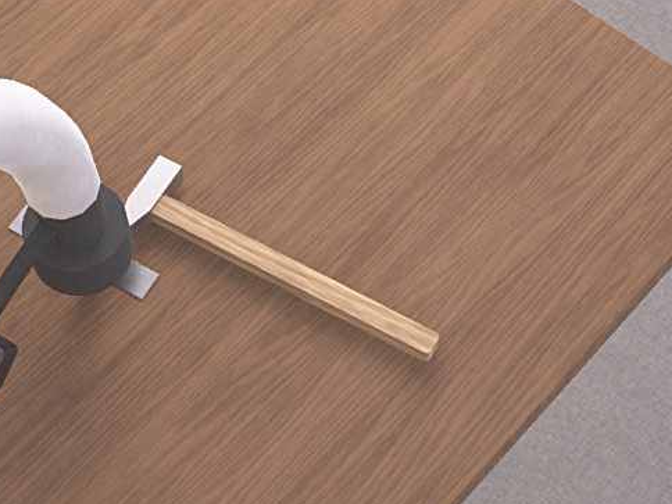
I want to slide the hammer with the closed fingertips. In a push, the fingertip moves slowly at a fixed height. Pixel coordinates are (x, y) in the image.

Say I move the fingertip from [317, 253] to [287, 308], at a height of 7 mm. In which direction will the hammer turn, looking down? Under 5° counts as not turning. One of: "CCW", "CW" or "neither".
CW
